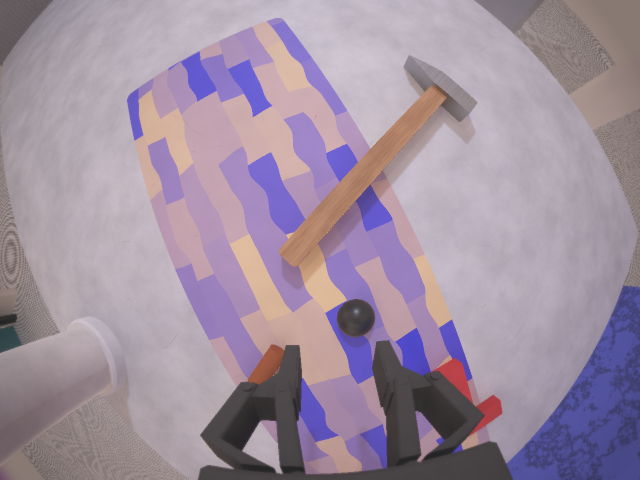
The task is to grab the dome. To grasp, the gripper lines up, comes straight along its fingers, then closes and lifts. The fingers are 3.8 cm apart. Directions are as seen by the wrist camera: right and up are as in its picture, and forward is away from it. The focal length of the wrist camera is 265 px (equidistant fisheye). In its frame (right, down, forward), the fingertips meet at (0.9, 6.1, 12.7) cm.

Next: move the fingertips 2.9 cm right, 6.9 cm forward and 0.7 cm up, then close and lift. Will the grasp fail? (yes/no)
yes

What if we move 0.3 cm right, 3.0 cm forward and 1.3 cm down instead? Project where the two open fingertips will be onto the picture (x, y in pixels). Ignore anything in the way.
(309, 357) and (368, 354)

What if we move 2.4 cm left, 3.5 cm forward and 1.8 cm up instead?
(267, 307) and (327, 306)

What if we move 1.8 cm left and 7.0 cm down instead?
(274, 451) and (335, 450)

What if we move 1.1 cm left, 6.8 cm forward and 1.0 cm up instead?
(291, 308) and (342, 307)
